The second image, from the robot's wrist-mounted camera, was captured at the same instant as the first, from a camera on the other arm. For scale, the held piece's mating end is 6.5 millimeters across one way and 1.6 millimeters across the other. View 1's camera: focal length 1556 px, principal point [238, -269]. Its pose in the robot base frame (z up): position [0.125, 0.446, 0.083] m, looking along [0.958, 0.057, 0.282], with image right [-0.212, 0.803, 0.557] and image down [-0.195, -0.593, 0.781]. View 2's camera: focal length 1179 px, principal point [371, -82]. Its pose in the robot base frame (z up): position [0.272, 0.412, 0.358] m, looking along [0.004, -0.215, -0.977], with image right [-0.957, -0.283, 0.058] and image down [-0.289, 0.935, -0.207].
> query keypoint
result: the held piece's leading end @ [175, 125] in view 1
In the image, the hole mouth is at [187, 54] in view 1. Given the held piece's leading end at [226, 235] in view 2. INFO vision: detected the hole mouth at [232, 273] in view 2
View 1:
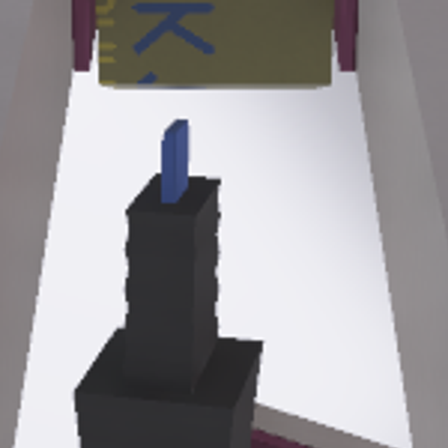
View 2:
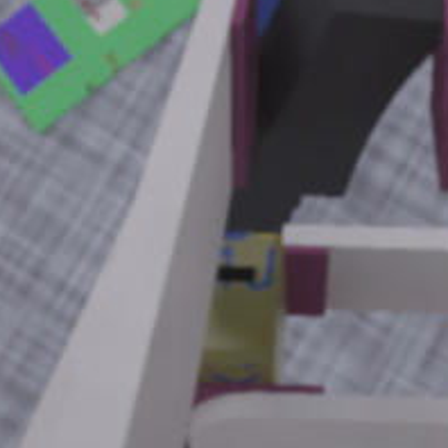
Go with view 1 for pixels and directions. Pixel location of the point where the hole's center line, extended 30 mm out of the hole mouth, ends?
[188, 280]

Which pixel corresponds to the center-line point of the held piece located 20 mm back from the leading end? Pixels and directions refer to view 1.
[173, 307]

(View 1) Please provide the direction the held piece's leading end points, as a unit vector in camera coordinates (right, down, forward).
[0.02, -1.00, -0.02]

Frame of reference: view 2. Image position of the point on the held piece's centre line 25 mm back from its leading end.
[276, 149]

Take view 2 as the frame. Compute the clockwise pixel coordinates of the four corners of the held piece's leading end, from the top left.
[209, 231], [241, 231], [242, 239], [210, 239]

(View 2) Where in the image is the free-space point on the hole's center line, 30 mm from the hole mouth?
[222, 169]

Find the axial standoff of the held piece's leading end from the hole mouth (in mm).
9.5

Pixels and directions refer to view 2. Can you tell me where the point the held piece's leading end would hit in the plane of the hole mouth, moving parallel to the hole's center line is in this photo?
[229, 266]

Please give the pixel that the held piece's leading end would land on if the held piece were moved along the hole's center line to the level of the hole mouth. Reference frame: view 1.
[175, 51]

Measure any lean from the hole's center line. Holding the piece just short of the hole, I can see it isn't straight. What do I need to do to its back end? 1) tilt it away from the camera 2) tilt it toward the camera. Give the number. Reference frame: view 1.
1

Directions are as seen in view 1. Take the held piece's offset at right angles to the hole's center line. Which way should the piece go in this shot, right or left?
It should go right.

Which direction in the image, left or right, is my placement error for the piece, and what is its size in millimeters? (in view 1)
Left, 1.3 mm

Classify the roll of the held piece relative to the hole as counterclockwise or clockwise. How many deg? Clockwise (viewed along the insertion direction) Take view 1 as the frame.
12 deg counterclockwise

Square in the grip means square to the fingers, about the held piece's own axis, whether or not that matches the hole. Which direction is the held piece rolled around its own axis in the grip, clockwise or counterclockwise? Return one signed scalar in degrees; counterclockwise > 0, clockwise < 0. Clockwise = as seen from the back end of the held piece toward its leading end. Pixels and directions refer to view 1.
12

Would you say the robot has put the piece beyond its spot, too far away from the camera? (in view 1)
Yes

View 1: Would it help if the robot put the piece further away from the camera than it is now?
No

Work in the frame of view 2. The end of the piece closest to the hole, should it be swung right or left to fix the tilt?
It should be swung right.

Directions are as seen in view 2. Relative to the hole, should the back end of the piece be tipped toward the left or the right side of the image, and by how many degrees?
Toward the left side, 20 degrees
